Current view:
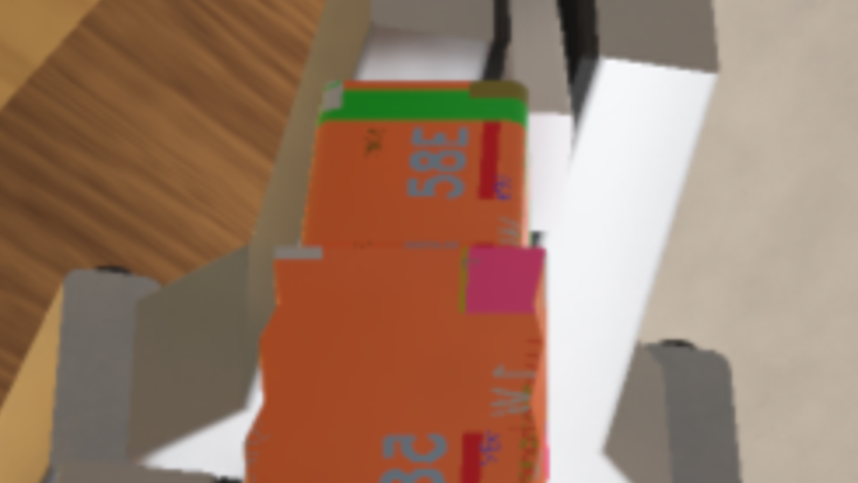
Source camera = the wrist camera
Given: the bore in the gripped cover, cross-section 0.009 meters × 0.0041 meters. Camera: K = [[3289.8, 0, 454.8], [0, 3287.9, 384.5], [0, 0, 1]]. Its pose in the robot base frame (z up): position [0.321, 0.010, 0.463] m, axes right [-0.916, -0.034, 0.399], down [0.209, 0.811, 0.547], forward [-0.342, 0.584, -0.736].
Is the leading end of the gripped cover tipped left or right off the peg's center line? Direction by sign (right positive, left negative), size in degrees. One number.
5
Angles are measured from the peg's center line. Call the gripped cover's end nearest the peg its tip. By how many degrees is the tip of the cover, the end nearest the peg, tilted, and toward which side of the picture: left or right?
5° to the right
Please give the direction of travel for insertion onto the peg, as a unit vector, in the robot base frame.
[-0.37, 0.03, -0.93]
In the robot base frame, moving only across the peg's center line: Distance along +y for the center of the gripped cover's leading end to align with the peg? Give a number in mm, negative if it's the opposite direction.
-1.3
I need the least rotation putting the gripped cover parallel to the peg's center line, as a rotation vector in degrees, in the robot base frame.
[2, -4, -1]
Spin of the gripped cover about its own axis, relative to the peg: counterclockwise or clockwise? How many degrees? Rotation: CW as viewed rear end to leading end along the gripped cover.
counterclockwise, 6°
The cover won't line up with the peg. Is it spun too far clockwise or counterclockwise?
It's spun 6° too far counterclockwise.
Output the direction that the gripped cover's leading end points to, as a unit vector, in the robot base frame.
[-0.44, -0.02, -0.90]
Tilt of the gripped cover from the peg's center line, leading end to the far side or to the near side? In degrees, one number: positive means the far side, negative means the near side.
-2
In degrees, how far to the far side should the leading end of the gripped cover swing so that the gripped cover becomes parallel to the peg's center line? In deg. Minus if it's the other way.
2
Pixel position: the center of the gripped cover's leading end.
[428, 197]
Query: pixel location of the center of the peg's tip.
[538, 172]
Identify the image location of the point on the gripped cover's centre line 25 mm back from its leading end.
[408, 432]
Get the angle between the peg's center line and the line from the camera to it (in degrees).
31°
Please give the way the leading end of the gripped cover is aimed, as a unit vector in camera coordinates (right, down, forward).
[0.04, -0.60, 0.80]
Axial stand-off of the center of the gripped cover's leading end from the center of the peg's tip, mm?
1.0 mm
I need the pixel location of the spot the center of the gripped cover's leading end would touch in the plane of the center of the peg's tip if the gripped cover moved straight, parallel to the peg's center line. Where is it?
[428, 189]
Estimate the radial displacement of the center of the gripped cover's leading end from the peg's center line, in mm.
7.2 mm
